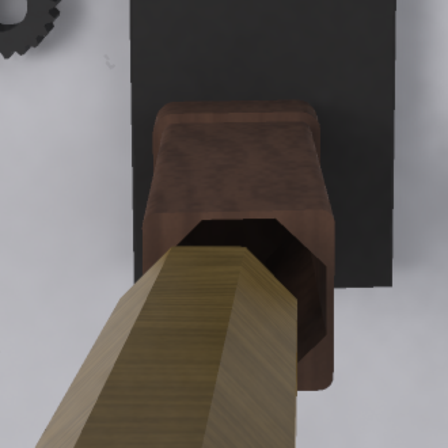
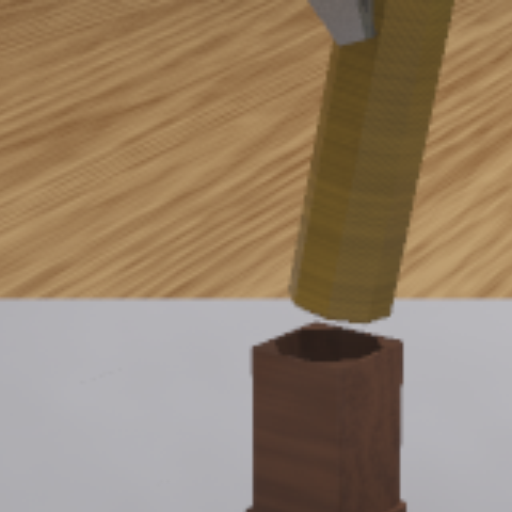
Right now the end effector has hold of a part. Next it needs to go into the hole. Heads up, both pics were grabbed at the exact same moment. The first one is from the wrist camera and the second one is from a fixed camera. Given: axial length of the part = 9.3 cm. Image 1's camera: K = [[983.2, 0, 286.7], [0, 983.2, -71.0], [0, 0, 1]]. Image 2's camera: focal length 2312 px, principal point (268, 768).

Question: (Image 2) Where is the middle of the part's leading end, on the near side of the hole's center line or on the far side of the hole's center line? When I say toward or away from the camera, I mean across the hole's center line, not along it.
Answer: far side
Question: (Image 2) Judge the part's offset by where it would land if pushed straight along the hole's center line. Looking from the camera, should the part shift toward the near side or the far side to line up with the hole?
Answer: Near side
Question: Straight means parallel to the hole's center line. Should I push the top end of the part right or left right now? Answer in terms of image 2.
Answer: Left
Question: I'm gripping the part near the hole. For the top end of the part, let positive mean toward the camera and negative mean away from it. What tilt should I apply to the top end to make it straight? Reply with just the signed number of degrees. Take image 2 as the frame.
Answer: -2
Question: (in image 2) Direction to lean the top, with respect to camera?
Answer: Away from the camera.
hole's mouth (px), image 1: (239, 303)
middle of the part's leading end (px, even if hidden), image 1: (208, 335)
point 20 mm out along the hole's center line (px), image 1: (240, 372)
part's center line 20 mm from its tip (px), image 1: (193, 390)
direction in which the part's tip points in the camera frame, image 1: [0.02, 0.05, 1.00]
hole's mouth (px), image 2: (327, 344)
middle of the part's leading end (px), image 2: (338, 305)
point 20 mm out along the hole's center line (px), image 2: (328, 272)
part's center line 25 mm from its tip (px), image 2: (355, 215)
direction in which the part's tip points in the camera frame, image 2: [-0.17, 0.85, 0.49]
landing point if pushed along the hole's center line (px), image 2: (338, 340)
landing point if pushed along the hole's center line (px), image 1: (210, 303)
